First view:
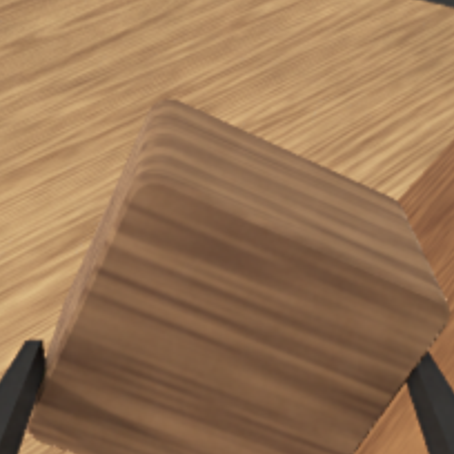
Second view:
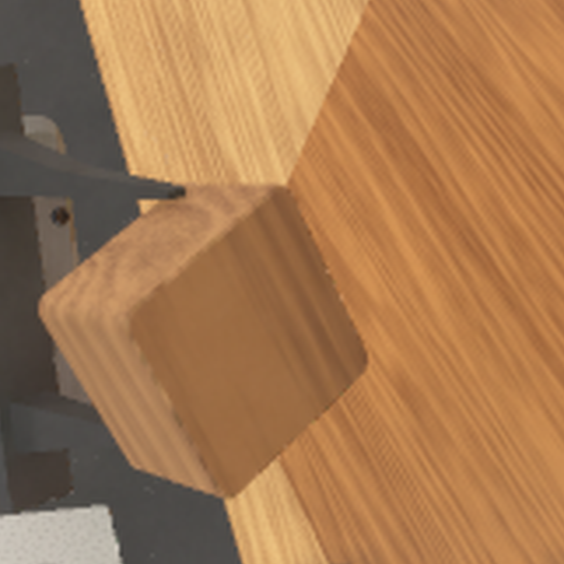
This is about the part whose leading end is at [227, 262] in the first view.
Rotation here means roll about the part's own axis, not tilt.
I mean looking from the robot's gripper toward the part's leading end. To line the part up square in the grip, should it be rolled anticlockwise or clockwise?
anticlockwise
